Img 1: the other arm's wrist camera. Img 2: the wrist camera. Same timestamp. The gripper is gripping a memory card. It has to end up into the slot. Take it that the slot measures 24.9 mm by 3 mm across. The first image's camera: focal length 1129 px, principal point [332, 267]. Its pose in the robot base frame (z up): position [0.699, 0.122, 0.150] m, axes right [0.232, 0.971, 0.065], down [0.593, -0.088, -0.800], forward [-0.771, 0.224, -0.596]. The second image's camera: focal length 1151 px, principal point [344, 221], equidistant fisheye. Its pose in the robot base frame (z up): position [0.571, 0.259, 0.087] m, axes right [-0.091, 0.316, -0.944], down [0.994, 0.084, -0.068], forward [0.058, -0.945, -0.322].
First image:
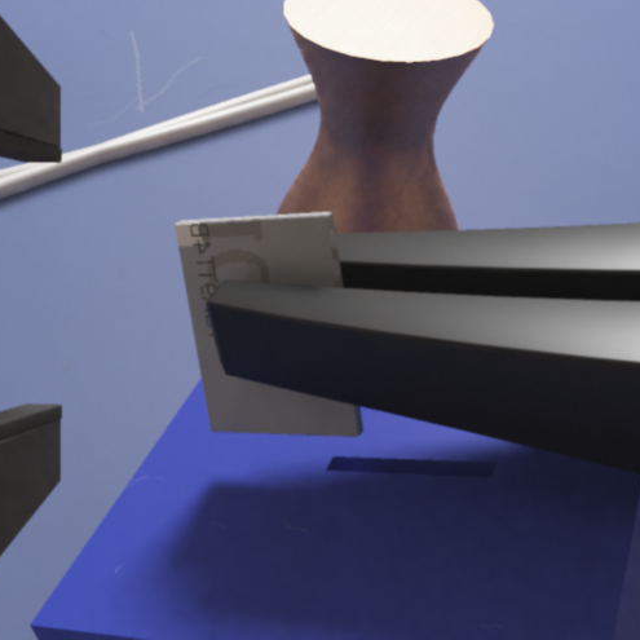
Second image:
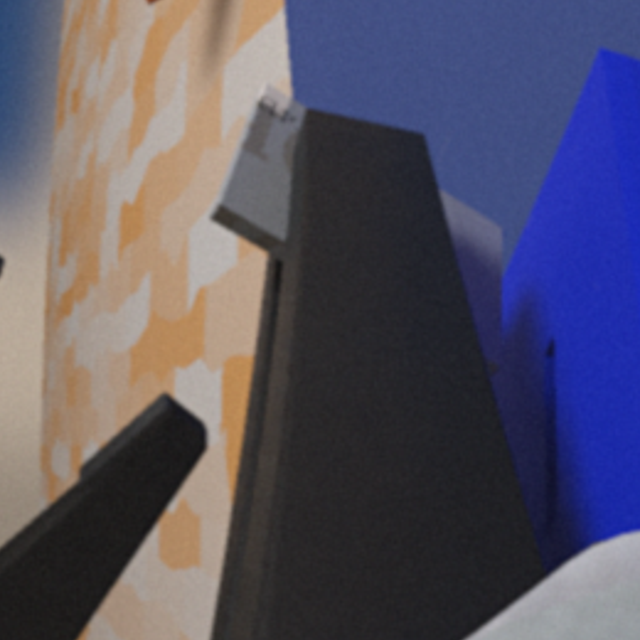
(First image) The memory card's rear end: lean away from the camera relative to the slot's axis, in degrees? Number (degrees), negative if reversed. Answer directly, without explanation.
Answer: 15.0
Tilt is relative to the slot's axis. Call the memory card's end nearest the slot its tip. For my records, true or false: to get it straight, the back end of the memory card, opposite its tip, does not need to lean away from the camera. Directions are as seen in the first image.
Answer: True
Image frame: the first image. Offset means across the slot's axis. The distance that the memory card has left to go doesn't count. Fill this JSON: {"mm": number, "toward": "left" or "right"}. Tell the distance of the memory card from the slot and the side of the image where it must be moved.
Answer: {"mm": 15.2, "toward": "right"}
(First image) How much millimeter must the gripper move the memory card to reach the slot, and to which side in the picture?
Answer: 15.2 mm to the right
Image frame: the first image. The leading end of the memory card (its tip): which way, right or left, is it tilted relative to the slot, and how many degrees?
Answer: Left, 9.6°
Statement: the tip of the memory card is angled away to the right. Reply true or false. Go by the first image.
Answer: false
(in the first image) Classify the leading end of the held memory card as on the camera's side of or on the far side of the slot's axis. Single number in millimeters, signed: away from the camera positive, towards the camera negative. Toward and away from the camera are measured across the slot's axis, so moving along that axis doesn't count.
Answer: 9.3
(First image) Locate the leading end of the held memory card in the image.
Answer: [285, 432]
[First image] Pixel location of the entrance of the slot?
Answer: [409, 466]
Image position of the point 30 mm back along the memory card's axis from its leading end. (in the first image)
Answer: [253, 231]
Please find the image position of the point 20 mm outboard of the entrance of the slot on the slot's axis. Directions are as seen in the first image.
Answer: [374, 352]
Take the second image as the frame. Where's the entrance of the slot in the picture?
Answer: [550, 428]
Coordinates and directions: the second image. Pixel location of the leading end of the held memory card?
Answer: [497, 298]
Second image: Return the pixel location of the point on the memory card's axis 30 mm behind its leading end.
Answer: [255, 154]
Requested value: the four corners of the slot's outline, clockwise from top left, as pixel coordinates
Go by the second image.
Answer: [554, 334], [558, 515], [545, 537], [543, 355]
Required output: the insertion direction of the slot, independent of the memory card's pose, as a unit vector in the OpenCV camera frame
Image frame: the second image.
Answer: [0.96, 0.28, 0.04]
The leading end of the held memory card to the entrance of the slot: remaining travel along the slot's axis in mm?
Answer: 5.8 mm
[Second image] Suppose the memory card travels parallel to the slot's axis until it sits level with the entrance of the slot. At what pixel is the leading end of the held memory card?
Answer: [547, 313]
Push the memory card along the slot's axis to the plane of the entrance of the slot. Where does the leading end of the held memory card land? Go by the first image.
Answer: [296, 462]
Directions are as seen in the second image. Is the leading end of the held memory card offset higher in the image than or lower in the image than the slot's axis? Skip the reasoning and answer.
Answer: higher
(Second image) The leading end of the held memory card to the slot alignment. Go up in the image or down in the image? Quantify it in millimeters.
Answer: down, 11.1 mm
